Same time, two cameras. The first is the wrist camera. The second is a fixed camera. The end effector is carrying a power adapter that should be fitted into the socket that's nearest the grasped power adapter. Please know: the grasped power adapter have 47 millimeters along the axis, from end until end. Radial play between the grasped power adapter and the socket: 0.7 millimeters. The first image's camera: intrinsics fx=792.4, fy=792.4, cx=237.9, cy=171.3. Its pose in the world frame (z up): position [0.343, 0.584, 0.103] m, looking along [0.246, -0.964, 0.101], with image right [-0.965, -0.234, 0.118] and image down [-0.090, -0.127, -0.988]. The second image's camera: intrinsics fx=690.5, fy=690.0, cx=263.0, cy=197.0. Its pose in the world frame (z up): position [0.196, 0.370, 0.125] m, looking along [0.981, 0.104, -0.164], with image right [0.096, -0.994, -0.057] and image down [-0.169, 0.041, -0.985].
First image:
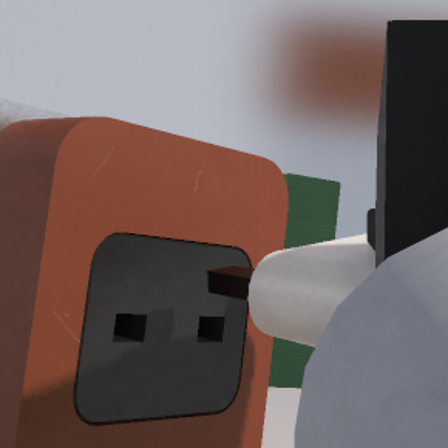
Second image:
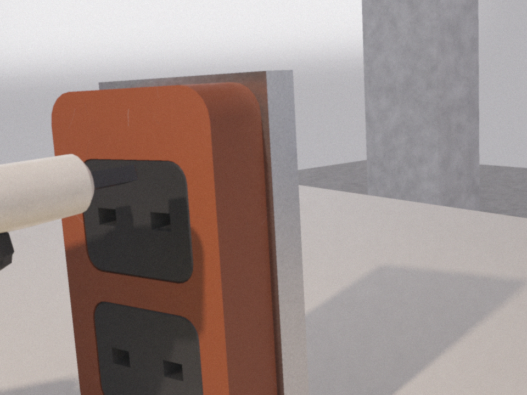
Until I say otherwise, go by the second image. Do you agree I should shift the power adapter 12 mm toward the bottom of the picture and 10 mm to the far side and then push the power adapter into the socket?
No. Swing the power adapter's tail end 6° to the near side, pivoting on its tip. Turn it 13° clockwise, as seen from its tail end. Then make that move, and guide it straight in.

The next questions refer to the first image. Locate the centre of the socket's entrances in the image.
(172, 328)

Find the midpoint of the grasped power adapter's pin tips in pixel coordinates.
(263, 269)

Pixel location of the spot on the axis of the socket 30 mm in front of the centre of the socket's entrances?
(289, 355)

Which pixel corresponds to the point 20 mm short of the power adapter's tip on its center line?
(339, 281)

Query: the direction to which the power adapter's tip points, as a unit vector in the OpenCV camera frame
[-0.65, -0.01, 0.76]

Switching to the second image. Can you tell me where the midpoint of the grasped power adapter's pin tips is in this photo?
(106, 181)

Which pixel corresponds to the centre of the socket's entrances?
(133, 219)

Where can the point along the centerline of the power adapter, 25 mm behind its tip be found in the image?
(21, 197)

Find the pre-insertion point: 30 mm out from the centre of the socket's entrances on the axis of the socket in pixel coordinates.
(50, 241)

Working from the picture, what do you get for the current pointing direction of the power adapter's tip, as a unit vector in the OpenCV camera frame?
[0.65, -0.18, 0.74]

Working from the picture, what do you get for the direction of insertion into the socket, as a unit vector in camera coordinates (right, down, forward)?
[0.57, -0.17, 0.81]

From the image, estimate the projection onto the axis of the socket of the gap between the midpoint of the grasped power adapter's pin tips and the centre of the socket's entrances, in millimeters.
16 mm

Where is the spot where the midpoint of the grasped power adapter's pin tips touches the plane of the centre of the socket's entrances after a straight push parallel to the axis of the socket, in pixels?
(147, 173)

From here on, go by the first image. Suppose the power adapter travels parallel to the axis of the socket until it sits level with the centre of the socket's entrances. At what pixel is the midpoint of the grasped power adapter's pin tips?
(206, 261)

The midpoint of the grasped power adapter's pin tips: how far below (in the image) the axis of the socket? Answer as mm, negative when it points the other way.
-14

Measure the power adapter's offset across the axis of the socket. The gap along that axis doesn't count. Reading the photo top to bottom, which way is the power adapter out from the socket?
Toward the top
